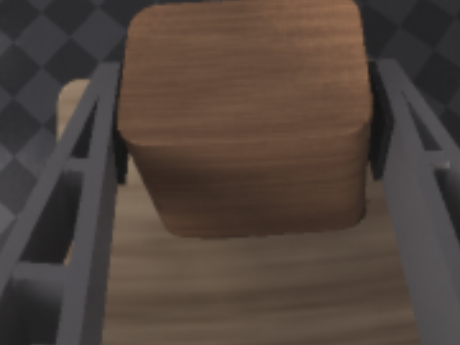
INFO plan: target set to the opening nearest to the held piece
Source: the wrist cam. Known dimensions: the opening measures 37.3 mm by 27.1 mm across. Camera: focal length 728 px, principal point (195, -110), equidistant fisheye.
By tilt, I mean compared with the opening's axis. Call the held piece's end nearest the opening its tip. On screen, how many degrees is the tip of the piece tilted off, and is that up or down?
18°, down

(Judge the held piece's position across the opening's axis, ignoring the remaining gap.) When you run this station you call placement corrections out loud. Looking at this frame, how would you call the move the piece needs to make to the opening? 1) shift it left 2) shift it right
2

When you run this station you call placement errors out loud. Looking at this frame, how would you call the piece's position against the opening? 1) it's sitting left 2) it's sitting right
1

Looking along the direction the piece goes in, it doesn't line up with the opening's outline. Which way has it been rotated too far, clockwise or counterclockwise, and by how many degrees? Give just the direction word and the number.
clockwise 3

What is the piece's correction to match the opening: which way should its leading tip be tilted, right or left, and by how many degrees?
Left, 5 degrees

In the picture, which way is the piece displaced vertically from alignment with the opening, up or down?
Down

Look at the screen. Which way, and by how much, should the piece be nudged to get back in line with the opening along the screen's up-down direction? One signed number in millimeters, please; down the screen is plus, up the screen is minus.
-2.3 mm

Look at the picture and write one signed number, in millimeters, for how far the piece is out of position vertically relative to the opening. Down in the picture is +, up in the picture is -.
+2.3 mm
